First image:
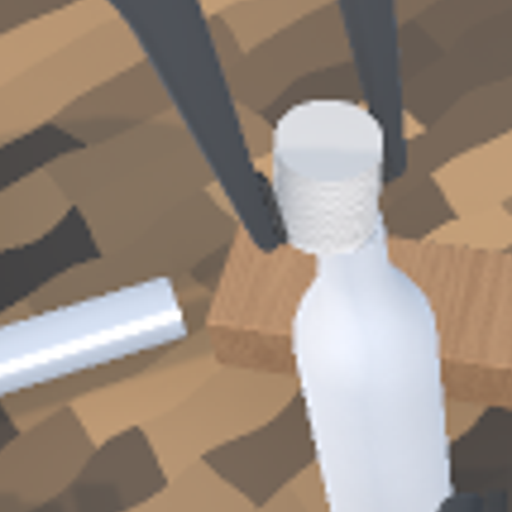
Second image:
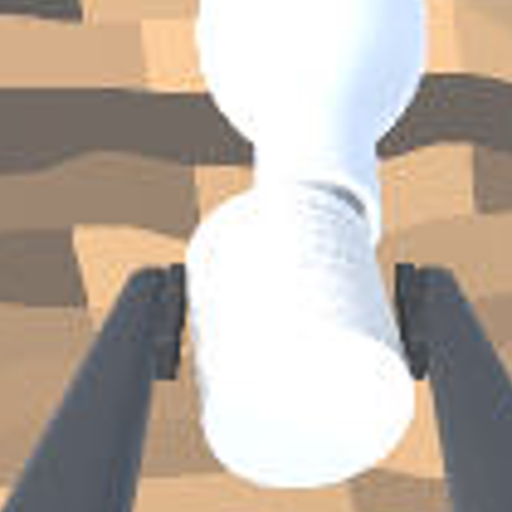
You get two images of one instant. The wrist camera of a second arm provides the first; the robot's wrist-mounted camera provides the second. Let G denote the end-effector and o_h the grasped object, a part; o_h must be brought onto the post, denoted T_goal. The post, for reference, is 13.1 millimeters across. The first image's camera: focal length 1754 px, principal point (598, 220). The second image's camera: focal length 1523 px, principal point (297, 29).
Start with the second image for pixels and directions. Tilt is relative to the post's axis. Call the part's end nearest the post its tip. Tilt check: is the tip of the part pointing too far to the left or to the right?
left
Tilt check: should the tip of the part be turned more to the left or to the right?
right
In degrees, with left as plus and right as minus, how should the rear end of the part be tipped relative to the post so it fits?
+8°
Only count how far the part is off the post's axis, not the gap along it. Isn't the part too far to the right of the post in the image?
No
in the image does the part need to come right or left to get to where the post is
right
